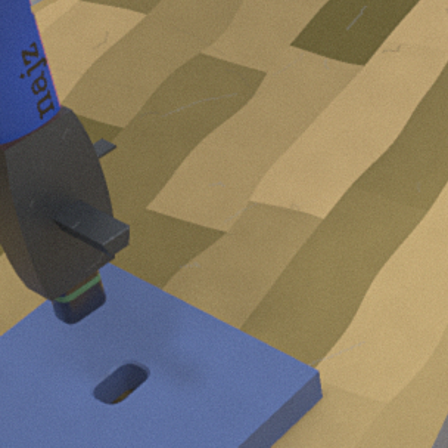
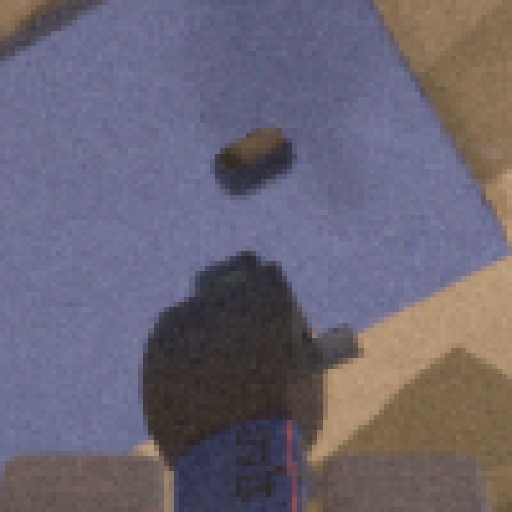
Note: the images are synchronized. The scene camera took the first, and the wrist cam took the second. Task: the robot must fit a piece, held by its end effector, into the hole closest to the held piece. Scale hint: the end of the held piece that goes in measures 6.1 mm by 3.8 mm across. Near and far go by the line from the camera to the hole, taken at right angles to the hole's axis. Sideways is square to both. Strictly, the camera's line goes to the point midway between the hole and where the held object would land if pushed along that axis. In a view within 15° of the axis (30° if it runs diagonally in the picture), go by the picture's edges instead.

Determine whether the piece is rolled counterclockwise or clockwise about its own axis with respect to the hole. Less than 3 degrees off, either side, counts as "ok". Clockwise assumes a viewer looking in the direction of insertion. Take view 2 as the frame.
clockwise
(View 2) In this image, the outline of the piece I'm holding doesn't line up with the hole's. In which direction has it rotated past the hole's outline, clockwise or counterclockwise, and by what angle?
Clockwise, 5°.
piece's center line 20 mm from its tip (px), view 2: x=233, y=399
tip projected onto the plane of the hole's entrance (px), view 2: x=221, y=185
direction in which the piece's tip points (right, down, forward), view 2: [0.00, -0.53, 0.85]
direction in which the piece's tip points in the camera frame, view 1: [0.06, 0.83, 0.55]
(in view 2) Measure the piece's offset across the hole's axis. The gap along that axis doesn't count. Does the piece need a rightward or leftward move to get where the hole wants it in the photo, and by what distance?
Rightward, 3 mm
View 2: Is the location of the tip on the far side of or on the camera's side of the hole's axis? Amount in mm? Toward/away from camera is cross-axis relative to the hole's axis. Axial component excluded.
2 mm to the far side
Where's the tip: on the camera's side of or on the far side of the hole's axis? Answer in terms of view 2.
far side
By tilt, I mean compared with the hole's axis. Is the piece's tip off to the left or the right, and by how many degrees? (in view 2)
The right, 2°
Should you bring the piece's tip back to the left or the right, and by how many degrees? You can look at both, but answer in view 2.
The left, 2°
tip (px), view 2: x=230, y=279
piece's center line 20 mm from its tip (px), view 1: x=42, y=176
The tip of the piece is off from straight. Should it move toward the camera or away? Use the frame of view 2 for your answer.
toward
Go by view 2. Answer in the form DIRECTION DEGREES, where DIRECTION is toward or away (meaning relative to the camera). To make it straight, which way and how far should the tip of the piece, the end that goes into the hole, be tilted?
toward 6
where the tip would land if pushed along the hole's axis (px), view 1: x=103, y=399
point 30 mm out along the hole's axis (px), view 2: x=275, y=351
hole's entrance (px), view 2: x=252, y=163
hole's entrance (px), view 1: x=120, y=382
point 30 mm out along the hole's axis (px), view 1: x=79, y=205
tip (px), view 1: x=81, y=308
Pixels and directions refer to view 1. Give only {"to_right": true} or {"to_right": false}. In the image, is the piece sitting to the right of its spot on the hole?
{"to_right": false}
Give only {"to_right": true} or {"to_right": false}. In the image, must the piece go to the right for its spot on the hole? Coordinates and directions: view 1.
{"to_right": true}
